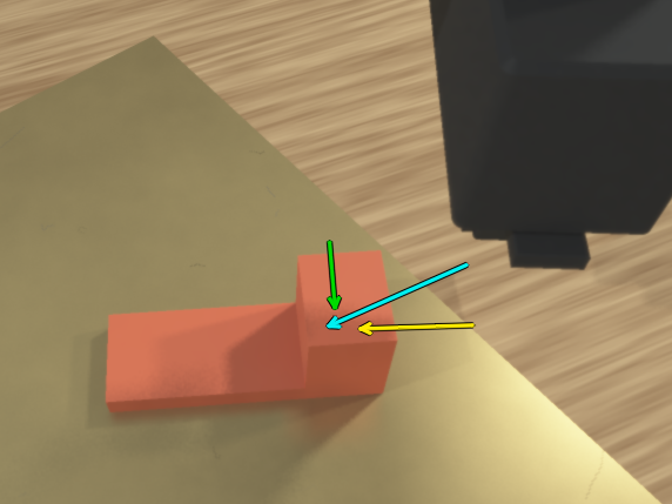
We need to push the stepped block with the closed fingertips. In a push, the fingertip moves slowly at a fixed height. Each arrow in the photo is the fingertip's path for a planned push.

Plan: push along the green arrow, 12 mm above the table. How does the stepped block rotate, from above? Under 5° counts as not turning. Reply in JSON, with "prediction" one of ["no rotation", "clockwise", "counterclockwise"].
{"prediction": "clockwise"}
